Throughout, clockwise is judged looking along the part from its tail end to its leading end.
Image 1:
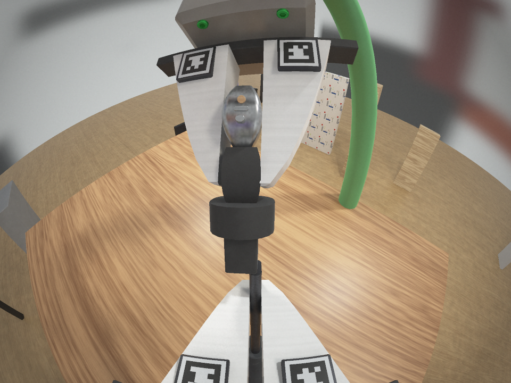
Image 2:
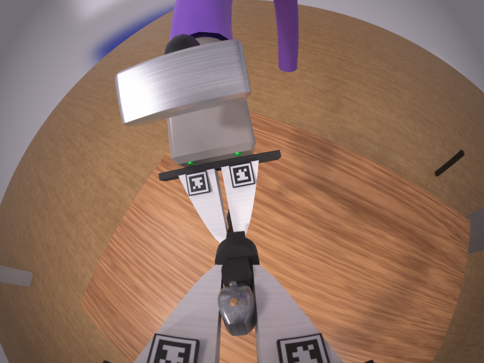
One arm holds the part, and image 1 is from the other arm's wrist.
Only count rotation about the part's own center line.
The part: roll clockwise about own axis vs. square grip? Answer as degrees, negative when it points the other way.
-9
